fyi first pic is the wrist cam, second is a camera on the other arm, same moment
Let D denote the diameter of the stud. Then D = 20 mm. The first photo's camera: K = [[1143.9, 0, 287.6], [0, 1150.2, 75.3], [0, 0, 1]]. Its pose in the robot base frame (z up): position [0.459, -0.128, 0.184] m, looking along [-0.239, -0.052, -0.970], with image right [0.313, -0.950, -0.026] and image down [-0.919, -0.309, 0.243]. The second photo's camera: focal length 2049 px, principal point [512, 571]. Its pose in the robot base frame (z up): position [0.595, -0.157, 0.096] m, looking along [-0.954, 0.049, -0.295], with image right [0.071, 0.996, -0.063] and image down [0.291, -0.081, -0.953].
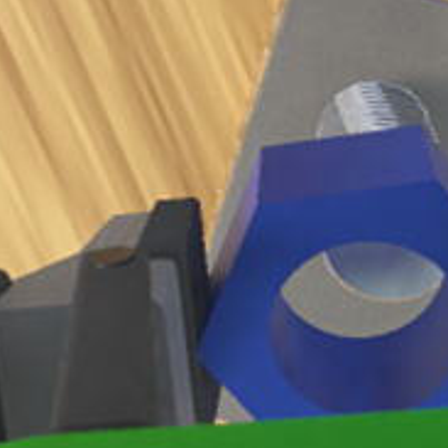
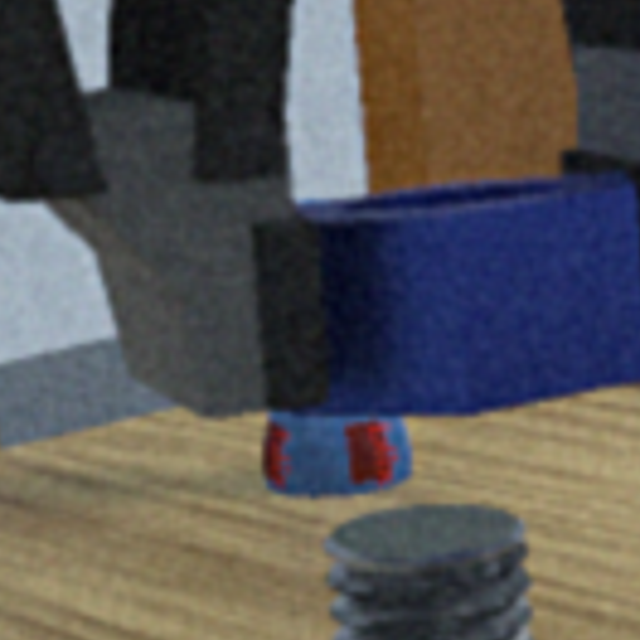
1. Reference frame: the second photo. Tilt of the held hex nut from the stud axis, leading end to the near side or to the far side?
Near side

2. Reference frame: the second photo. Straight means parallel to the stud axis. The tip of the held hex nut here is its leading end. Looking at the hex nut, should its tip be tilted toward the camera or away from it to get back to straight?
away

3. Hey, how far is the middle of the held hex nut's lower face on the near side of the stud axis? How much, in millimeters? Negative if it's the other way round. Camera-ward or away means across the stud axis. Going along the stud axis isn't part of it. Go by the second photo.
+1
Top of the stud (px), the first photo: [391, 236]
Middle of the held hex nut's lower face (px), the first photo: [359, 259]
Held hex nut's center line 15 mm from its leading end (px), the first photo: [366, 322]
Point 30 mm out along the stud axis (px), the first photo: [408, 343]
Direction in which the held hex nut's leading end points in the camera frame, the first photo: [0.01, -0.29, 0.96]
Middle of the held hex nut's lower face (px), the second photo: [471, 381]
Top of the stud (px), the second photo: [424, 529]
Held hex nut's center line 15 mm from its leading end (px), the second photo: [454, 219]
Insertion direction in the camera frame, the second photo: [0.06, 0.95, 0.30]
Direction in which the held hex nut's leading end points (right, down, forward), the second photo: [0.10, 0.96, 0.26]
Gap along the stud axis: 14 mm
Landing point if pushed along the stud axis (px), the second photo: [481, 527]
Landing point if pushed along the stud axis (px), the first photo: [355, 217]
